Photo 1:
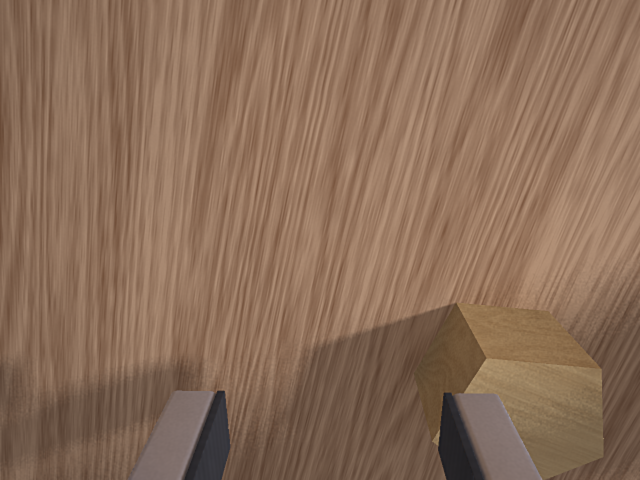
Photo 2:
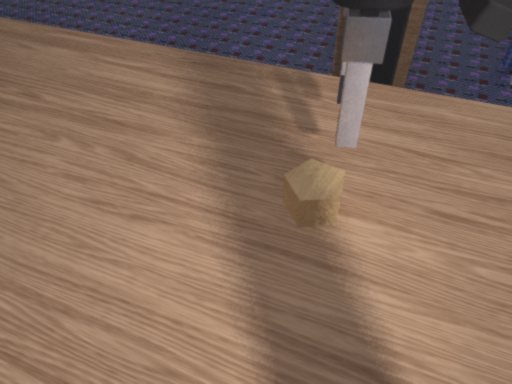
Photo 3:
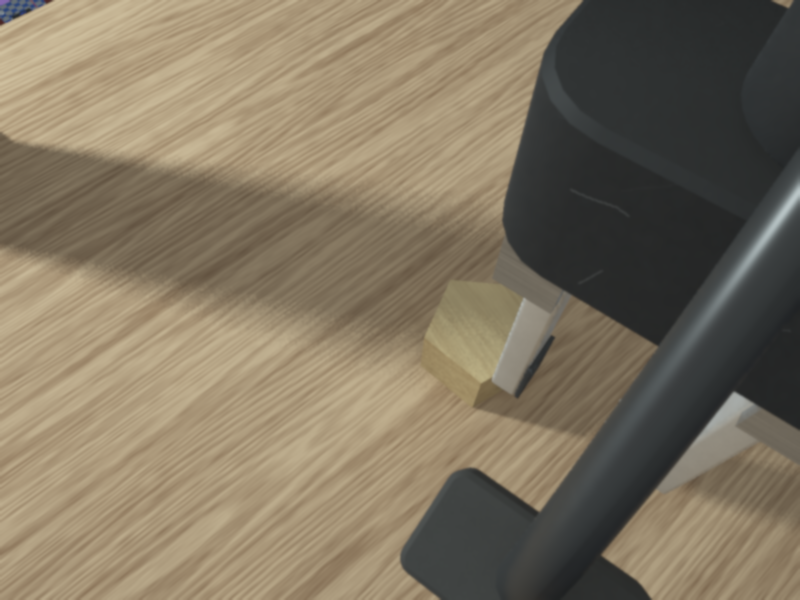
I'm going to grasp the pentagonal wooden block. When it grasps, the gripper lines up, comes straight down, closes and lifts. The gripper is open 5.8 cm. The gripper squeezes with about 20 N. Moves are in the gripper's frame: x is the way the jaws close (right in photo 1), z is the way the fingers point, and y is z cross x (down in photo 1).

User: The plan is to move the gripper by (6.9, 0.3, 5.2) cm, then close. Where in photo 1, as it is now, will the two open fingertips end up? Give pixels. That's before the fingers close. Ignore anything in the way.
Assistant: (438, 330) and (592, 331)

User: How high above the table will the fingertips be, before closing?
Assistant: 1.1 cm

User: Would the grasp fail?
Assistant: No.

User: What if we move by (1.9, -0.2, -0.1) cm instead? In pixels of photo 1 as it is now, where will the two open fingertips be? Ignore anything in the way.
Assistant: (295, 416) and (512, 418)

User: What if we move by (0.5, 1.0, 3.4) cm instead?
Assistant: (265, 371) and (429, 372)
